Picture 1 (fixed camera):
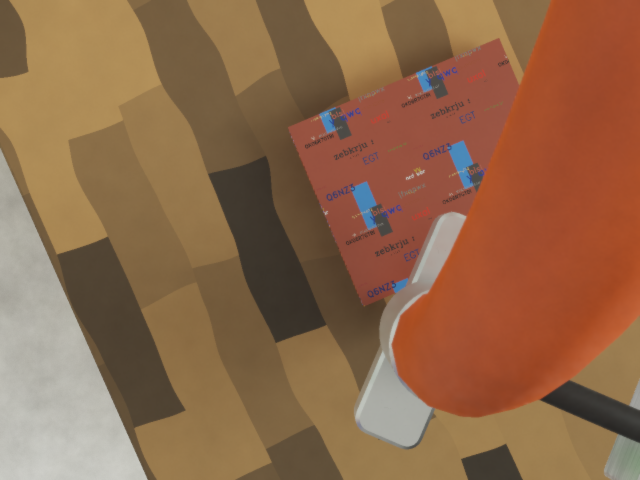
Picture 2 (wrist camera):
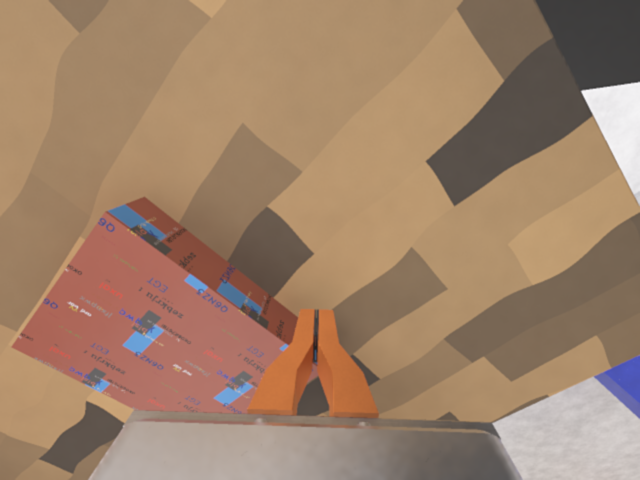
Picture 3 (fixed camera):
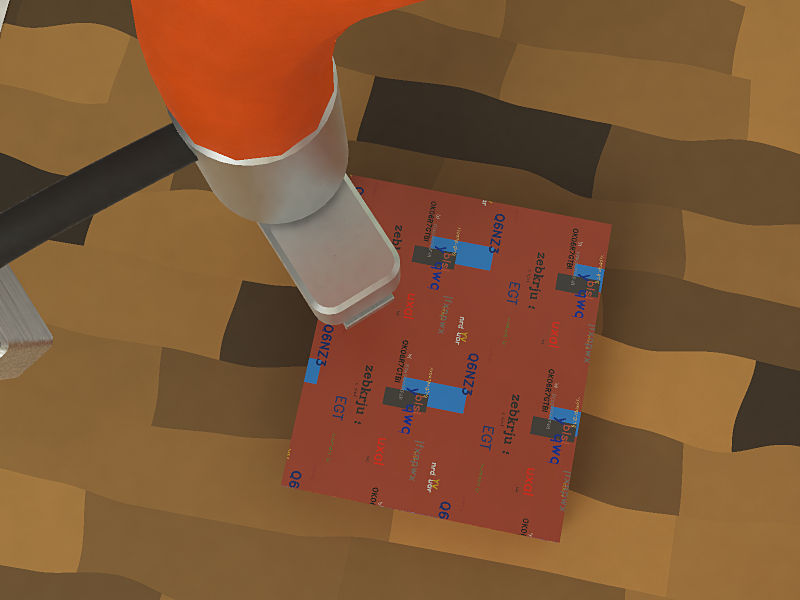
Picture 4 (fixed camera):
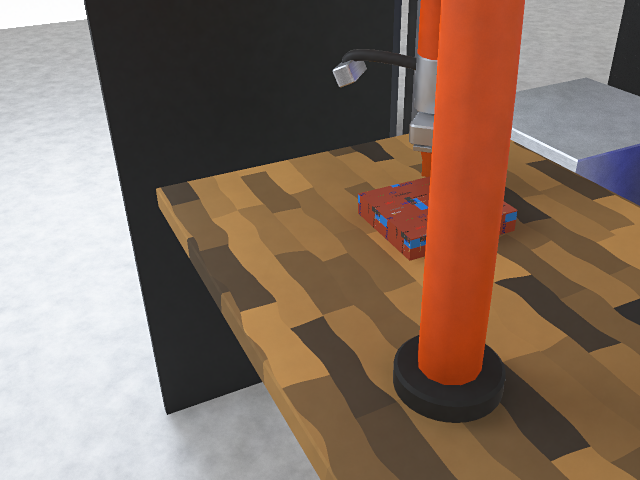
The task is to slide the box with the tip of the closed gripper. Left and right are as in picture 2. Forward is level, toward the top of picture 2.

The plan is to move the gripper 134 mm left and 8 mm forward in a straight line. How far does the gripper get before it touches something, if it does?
About 6 mm
